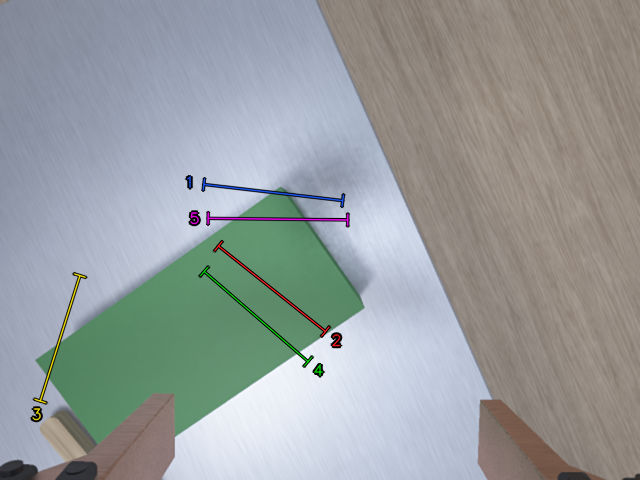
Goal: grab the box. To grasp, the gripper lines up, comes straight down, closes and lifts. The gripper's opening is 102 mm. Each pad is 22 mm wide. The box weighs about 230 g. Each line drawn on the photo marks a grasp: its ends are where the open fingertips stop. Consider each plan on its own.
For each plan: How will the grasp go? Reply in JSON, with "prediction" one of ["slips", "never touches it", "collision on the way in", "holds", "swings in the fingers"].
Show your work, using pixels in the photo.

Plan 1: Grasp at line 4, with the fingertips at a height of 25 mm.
Open fingertips: (204, 271) and (308, 361)
Way in: a finger hits the box at (186, 286).
Answer: {"prediction": "collision on the way in"}

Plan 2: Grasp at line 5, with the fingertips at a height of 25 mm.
Open fingertips: (208, 218) and (347, 219)
Way in: clear.
The fingers overlap it by 17 mm from their tips.
They meet a corner or a slope.
That's too steep for friction to hold.
Answer: {"prediction": "slips"}
